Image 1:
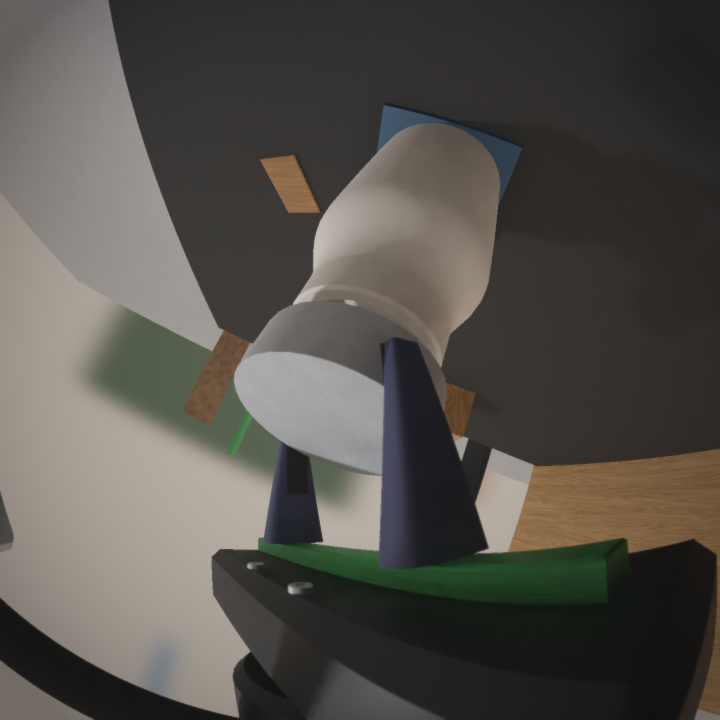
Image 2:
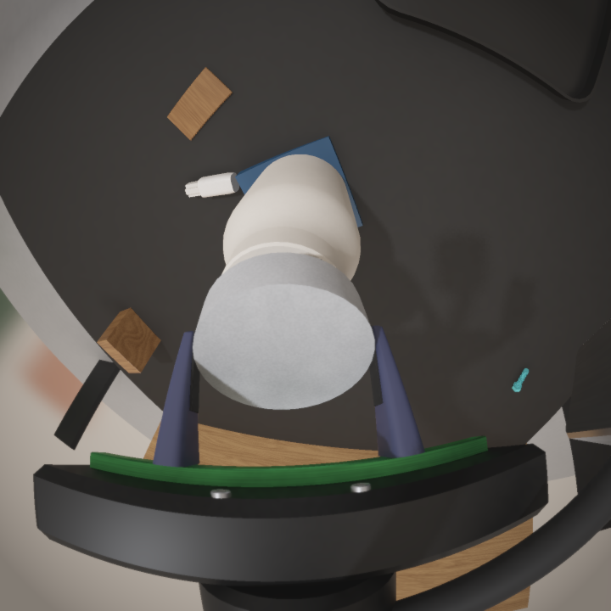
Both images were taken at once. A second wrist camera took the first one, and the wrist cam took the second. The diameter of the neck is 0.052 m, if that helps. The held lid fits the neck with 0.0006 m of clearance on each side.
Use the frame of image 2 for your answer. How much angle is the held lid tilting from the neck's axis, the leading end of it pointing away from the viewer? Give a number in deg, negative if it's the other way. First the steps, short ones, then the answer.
If it were straight, the held lid would be seen about 44° from end-on
It's seen about 41° from end-on
Its rear end leans 44 - 41 = 3° toward the viewer, so its leading end points away from the viewer
So: 3
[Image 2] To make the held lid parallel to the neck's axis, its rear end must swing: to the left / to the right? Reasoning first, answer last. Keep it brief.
Leading end at (283, 324)
10 mm back along its center line: (283, 343)
If it were straight, that would be at (280, 344)
The difference has a component of 3.5 px to the right
At about 2.98 px/mm, that's 3.5 / 2.98 = 1.2 mm
Its rear end leans asin(1.2 / 10) = 7° that way, so its leading end points to the left
So: left
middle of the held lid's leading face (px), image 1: (350, 377)
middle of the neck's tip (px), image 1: (361, 347)
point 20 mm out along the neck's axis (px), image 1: (338, 400)
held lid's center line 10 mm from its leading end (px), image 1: (338, 404)
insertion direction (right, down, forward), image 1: [0.35, -0.79, 0.50]
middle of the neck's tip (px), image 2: (282, 302)
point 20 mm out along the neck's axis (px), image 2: (275, 338)
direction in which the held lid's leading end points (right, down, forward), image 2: [-0.08, -0.61, 0.79]
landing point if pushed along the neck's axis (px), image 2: (286, 302)
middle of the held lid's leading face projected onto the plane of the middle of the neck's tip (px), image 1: (364, 345)
